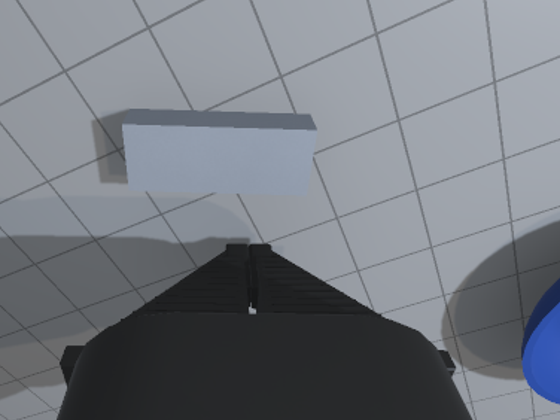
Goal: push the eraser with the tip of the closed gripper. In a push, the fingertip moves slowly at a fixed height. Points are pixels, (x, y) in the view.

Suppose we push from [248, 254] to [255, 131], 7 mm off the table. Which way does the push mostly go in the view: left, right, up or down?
up

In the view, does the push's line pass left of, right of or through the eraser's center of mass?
Right of it

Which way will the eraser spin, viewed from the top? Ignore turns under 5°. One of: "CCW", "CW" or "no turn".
CCW
